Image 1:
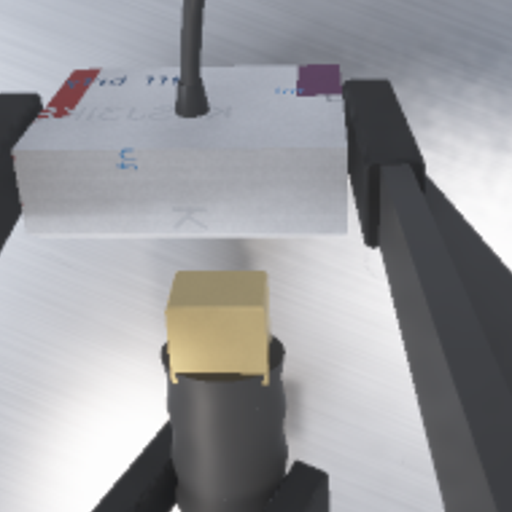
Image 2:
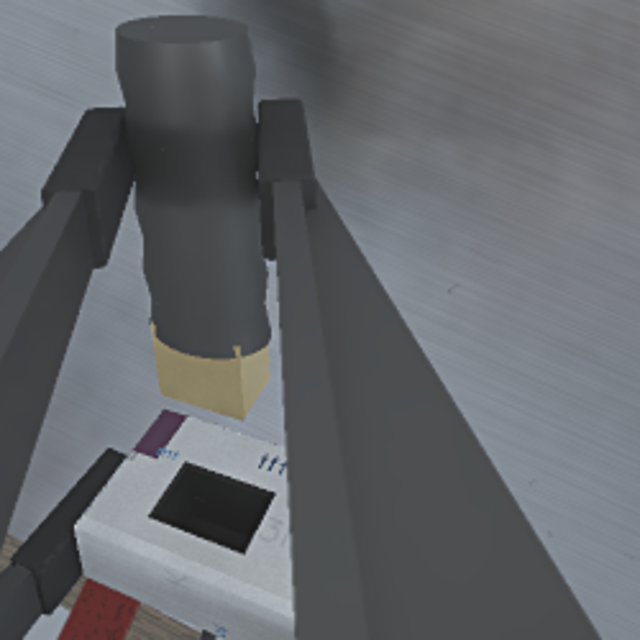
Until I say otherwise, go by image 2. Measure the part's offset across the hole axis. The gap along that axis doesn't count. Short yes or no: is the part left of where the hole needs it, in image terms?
No
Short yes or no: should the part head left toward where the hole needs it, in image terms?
Yes
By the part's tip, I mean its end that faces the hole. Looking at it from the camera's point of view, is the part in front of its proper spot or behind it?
behind
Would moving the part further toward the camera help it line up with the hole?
Yes
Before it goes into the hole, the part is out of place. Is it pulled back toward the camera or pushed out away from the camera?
Pushed out
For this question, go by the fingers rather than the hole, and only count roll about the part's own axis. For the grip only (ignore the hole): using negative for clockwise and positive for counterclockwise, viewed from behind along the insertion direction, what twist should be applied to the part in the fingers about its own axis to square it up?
25.4°
